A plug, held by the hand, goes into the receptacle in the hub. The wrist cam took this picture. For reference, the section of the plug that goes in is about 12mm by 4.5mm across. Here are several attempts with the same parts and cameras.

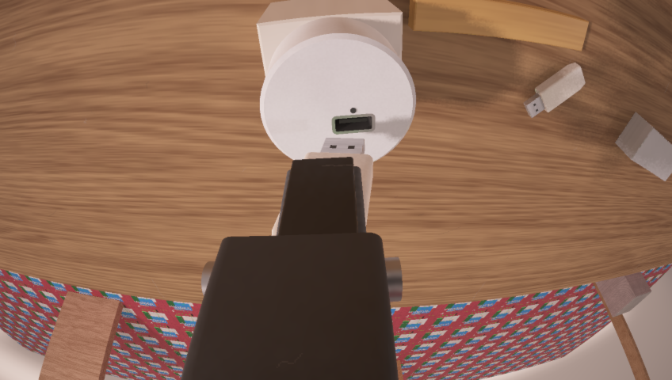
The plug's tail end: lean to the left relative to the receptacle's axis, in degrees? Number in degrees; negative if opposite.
12

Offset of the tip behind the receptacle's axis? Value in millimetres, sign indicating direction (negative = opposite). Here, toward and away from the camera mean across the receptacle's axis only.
-1

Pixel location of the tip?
(345, 144)

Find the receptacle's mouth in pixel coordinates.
(353, 124)

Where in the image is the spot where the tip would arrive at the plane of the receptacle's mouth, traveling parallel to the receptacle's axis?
(342, 124)

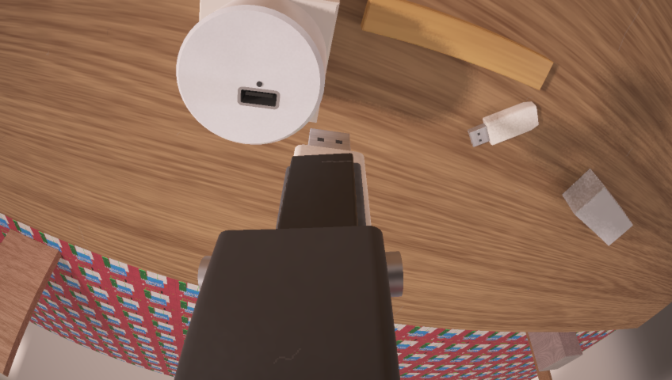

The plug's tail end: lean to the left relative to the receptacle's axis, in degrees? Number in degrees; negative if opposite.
0

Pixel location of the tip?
(329, 136)

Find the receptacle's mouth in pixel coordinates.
(258, 98)

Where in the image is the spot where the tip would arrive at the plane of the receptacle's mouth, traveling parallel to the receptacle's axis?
(329, 112)

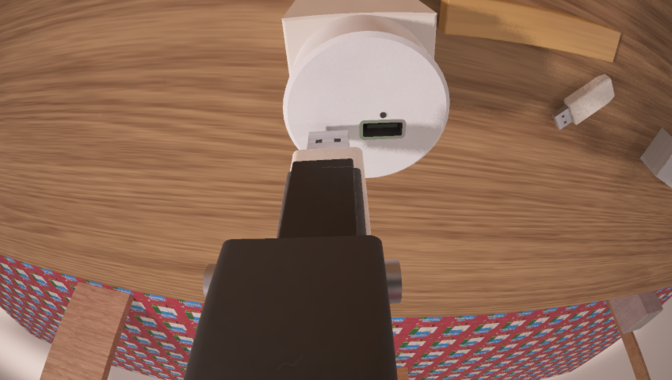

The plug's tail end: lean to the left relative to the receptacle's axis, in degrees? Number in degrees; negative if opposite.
0

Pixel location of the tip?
(329, 136)

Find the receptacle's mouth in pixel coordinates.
(382, 129)

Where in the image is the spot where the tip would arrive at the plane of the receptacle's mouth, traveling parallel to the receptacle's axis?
(329, 130)

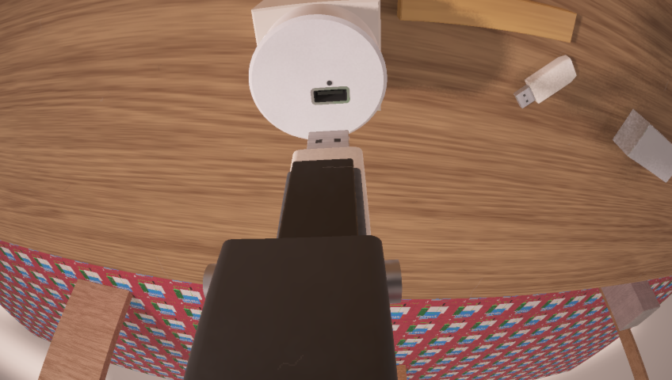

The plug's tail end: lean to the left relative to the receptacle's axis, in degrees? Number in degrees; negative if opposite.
0

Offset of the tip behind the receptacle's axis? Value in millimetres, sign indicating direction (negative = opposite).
0

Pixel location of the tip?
(329, 136)

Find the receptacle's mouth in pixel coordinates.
(330, 95)

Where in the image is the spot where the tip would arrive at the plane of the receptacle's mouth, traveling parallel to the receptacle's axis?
(330, 95)

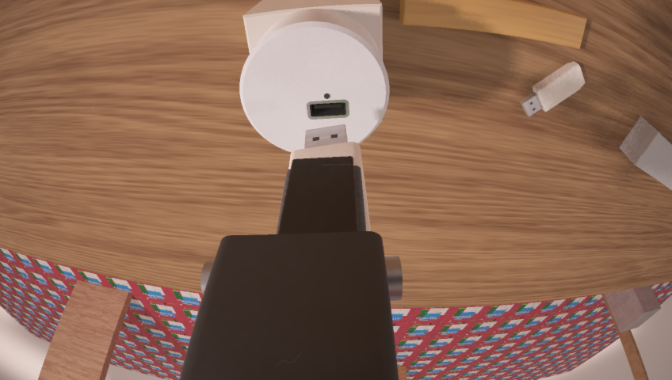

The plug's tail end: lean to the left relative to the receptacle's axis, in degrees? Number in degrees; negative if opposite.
-1

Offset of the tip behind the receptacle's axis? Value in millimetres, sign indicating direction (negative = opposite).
-2

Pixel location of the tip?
(326, 132)

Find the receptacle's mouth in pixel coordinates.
(328, 109)

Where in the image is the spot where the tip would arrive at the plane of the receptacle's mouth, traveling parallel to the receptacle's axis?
(327, 105)

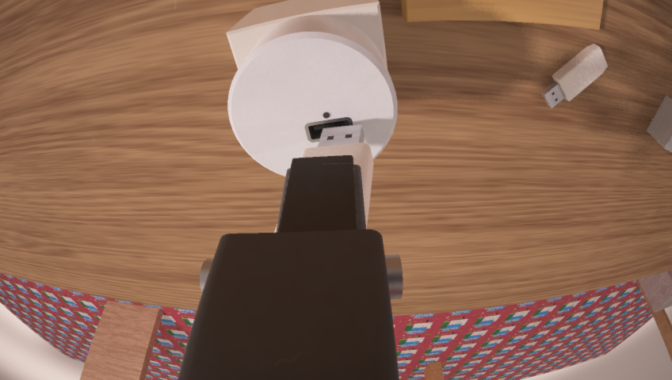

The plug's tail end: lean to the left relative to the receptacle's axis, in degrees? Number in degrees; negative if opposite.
9

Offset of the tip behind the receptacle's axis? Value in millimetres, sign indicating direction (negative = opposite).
-1

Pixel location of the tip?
(343, 132)

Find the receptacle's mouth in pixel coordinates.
(329, 129)

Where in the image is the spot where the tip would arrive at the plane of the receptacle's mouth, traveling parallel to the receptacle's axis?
(343, 127)

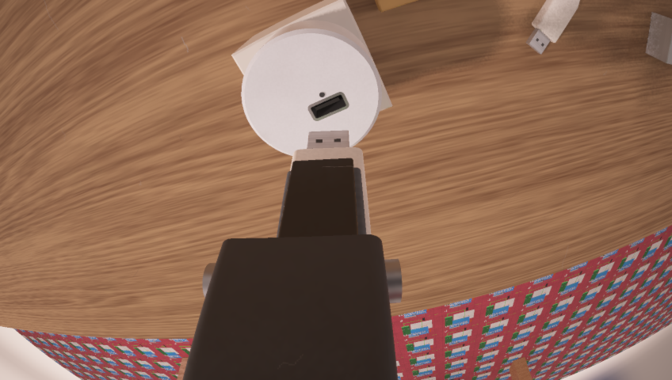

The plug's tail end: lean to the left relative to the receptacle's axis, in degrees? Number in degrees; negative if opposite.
1

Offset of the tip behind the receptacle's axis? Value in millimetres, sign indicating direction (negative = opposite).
0

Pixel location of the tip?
(329, 136)

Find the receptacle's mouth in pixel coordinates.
(328, 106)

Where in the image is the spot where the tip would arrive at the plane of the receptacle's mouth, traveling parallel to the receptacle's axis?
(329, 106)

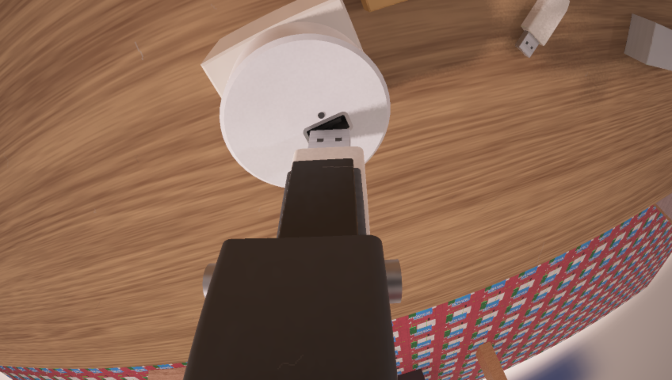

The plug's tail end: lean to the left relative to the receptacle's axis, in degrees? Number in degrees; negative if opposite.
12

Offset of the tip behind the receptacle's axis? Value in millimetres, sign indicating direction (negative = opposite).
2

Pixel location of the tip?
(330, 135)

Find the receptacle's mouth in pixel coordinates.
(328, 129)

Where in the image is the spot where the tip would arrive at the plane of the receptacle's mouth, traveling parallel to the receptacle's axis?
(329, 133)
